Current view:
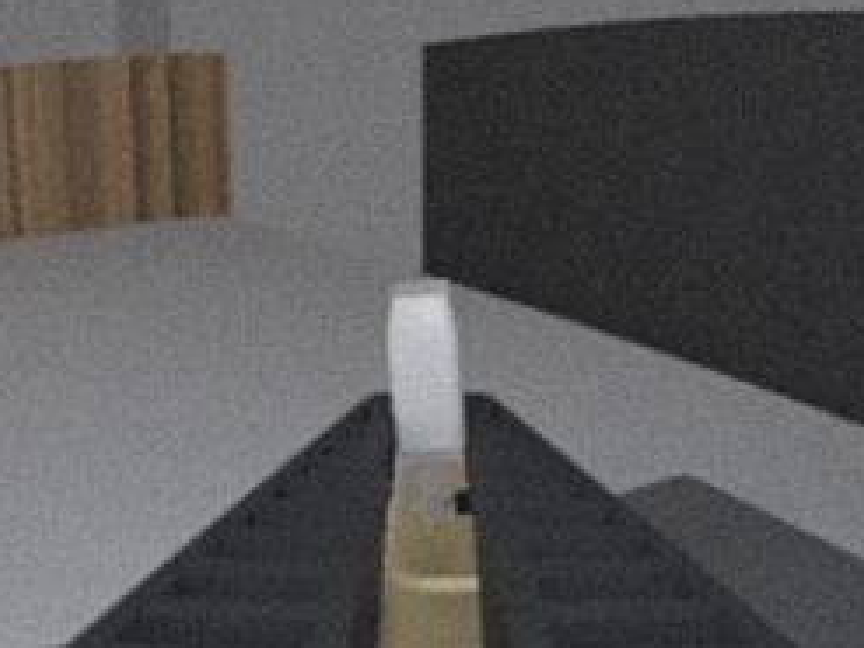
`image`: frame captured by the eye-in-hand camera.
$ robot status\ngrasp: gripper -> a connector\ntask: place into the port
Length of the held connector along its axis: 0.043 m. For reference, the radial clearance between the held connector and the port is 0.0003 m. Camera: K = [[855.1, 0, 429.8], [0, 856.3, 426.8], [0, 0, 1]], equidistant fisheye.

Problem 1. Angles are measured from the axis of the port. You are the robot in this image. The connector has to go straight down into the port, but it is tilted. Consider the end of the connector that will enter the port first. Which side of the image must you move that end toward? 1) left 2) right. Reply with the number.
1
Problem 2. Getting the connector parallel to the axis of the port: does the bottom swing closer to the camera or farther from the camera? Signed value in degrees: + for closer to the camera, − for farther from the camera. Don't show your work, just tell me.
0
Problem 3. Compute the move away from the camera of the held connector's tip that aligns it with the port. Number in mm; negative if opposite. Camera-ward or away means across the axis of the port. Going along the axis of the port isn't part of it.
+15.4
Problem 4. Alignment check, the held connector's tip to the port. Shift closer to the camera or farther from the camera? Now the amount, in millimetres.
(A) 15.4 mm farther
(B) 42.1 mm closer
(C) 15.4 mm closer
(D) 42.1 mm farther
A
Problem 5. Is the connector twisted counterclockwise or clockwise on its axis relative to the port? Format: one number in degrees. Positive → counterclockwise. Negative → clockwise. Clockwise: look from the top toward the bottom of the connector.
+2
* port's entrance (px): [472, 502]
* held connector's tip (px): [436, 508]
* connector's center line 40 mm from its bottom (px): [422, 303]
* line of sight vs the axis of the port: 64 degrees
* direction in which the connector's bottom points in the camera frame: [0.07, 0.94, 0.35]
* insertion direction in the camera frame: [0.00, 0.94, 0.35]
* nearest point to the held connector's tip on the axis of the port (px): [473, 476]
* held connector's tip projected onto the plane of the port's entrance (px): [436, 536]
